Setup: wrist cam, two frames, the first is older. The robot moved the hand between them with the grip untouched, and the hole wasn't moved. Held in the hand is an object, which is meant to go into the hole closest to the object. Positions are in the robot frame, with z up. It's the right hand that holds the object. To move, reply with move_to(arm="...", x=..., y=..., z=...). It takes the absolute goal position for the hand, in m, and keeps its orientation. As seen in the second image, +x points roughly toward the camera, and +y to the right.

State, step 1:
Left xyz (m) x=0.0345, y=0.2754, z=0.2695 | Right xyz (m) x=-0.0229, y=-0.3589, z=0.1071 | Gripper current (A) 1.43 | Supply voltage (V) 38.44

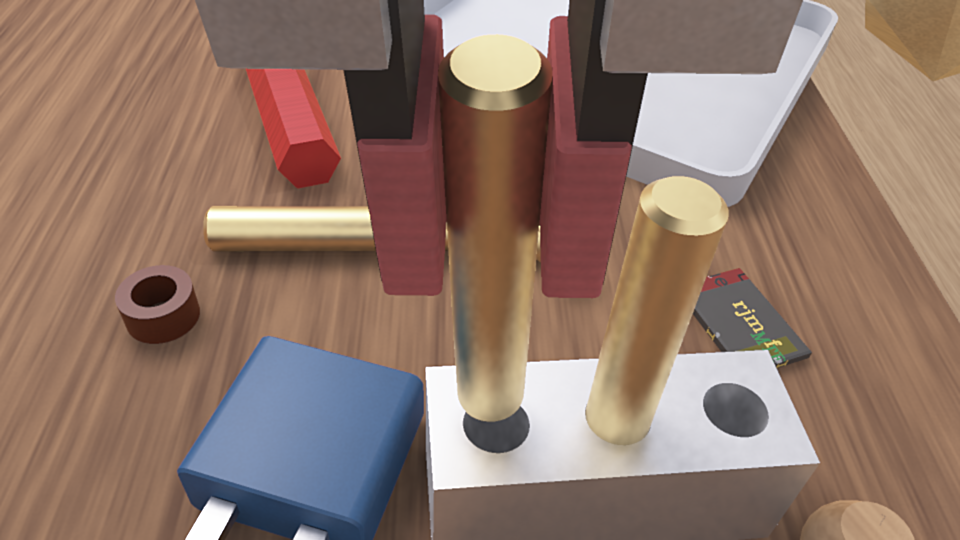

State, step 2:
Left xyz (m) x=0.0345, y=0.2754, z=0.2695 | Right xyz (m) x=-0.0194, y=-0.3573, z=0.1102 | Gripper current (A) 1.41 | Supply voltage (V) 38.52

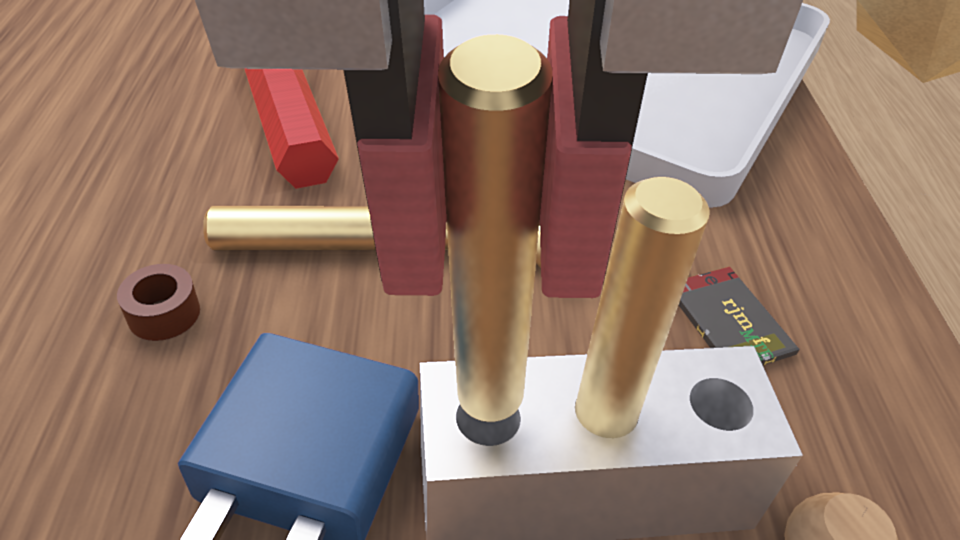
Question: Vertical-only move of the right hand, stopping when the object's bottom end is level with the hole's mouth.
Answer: move_to(arm="right", x=-0.0194, y=-0.3573, z=0.1015)
